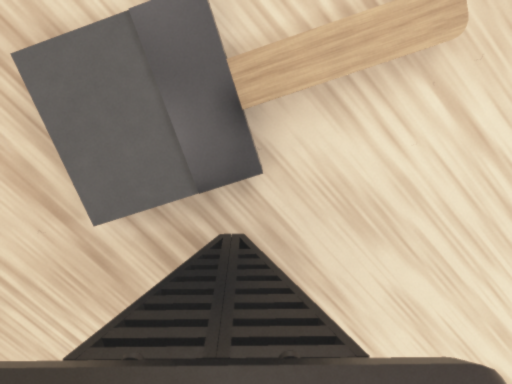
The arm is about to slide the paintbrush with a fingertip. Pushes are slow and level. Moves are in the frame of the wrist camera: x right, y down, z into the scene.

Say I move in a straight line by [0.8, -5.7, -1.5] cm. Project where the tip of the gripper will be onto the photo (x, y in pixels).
[251, 105]

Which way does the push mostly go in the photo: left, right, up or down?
up

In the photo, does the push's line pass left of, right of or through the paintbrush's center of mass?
Right of it

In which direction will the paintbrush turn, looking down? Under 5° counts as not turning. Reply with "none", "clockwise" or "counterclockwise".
counterclockwise
